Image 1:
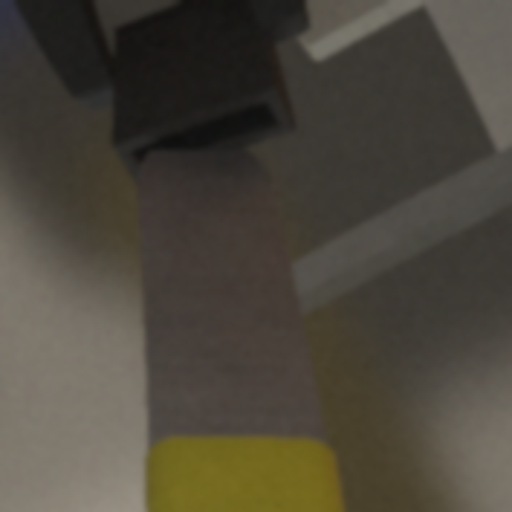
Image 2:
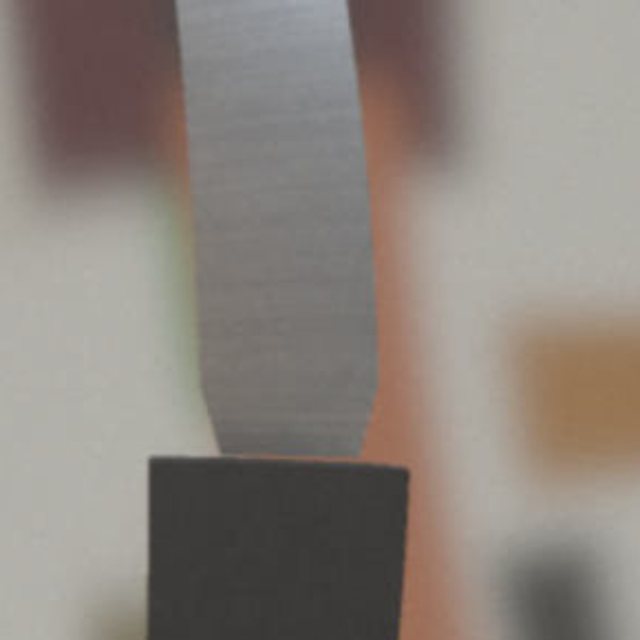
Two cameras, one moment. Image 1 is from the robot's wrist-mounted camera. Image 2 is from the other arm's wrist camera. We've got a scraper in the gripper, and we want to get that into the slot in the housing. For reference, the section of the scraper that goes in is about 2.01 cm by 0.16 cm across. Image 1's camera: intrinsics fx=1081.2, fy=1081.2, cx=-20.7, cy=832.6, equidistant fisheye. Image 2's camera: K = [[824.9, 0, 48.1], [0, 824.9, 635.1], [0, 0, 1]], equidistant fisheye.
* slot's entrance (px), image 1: [204, 137]
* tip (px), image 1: [200, 152]
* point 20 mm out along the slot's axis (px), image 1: [211, 202]
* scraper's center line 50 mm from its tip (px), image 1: [226, 343]
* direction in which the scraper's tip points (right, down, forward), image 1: [0.08, -0.90, 0.42]
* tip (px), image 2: [288, 456]
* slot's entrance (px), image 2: [276, 459]
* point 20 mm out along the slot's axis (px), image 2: [276, 276]
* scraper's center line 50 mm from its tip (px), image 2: [264, 37]
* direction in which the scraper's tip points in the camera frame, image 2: [0.04, 0.97, 0.24]
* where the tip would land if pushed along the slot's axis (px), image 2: [288, 459]
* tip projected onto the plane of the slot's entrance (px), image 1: [200, 151]
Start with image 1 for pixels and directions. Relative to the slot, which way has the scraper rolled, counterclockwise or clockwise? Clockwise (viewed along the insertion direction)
clockwise
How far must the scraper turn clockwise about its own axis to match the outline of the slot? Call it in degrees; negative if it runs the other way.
-24.3
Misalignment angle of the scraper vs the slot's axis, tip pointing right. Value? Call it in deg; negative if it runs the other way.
-1.5
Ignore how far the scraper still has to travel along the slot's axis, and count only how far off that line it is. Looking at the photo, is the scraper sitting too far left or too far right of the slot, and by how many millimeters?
Too far left, 1 mm
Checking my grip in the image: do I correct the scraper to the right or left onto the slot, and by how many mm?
Right, 1 mm
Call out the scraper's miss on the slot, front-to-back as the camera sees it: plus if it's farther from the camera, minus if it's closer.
+3 mm
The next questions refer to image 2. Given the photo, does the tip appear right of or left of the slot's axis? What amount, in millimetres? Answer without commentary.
right, 1 mm
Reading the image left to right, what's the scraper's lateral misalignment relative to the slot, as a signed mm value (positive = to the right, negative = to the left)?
+1 mm
